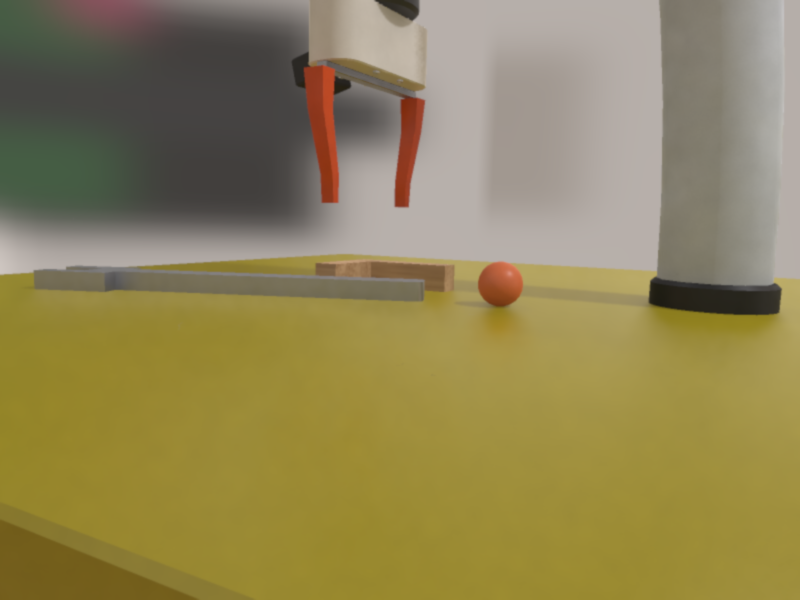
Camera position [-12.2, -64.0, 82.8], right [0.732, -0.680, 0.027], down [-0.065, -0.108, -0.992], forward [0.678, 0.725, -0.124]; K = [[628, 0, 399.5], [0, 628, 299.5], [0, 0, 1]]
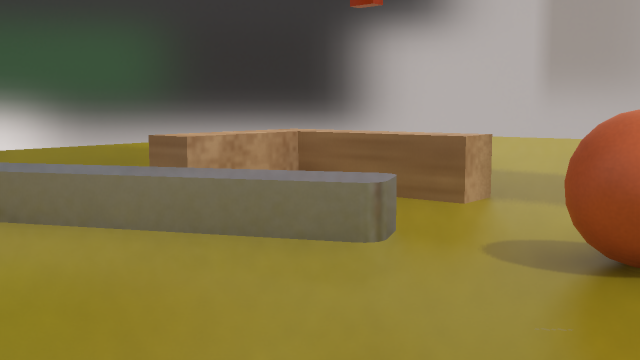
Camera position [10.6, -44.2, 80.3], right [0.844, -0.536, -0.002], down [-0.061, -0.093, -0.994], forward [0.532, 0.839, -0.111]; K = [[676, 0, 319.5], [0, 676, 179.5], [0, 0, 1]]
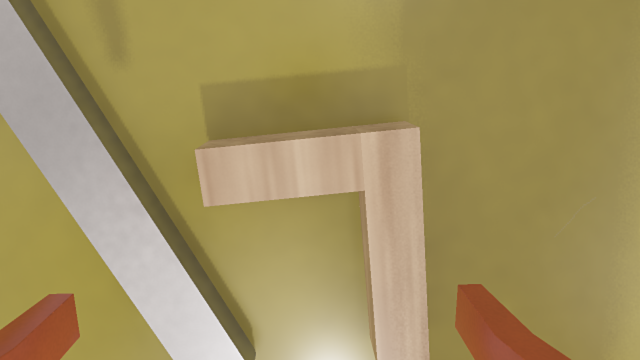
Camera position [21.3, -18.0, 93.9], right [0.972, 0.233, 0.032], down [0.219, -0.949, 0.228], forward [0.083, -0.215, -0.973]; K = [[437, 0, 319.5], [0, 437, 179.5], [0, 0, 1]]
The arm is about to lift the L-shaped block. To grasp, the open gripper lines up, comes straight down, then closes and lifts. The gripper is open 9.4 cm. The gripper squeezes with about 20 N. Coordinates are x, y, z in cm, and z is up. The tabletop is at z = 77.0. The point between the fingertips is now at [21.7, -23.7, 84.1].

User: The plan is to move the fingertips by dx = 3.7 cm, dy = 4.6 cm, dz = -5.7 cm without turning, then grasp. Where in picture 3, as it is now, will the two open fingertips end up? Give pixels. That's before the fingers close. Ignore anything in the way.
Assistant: [278, 137] and [538, 133]

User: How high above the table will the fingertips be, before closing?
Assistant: 1.4 cm

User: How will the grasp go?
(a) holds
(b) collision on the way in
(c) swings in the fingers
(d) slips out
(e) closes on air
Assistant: b

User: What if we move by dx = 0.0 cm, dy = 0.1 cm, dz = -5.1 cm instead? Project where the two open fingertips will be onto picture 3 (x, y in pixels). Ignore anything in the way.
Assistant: [149, 237] and [410, 232]

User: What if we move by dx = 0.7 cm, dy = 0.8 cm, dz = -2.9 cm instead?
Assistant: [150, 246] and [454, 240]

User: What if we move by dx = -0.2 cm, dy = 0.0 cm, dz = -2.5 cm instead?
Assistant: [113, 269] and [422, 262]

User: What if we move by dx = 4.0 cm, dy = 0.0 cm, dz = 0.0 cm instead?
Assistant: [238, 346] and [602, 336]
